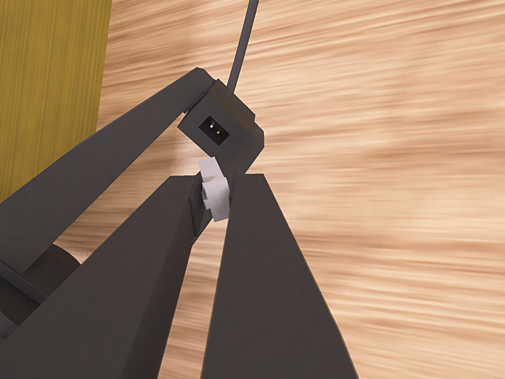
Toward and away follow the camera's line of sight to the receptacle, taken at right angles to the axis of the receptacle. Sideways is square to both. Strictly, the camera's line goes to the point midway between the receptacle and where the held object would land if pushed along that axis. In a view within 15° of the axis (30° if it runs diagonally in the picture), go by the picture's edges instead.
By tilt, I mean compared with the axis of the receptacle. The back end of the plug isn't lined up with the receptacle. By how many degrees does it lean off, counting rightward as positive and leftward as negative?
+10°
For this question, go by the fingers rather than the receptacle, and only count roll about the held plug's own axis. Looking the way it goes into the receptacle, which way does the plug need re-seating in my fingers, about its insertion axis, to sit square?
Clockwise
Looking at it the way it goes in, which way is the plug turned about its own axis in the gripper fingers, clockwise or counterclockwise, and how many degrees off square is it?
11° counterclockwise
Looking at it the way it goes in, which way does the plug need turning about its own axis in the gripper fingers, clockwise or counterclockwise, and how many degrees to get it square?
11° clockwise
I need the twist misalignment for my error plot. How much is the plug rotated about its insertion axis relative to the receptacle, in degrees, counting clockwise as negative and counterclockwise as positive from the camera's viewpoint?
-33°
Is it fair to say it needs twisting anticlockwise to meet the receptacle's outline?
Yes
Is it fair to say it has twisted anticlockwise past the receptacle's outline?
No
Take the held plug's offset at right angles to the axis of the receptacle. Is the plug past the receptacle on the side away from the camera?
Yes
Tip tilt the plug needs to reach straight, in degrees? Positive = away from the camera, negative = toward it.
-14°
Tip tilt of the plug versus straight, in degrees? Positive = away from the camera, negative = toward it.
+14°
